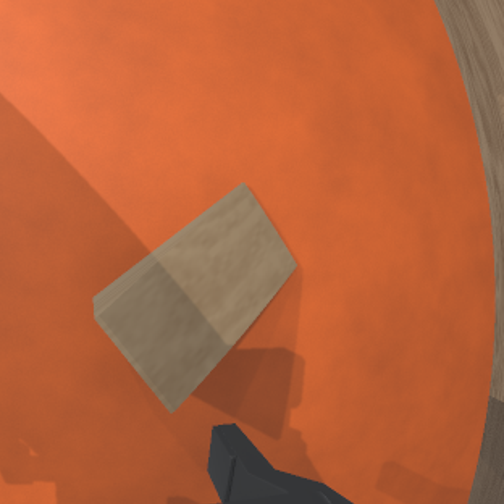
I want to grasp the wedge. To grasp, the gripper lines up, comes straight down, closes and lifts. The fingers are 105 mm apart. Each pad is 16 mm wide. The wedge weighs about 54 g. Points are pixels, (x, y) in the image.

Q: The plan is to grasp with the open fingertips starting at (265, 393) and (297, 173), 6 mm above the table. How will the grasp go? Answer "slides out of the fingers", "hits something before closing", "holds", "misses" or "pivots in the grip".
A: slides out of the fingers
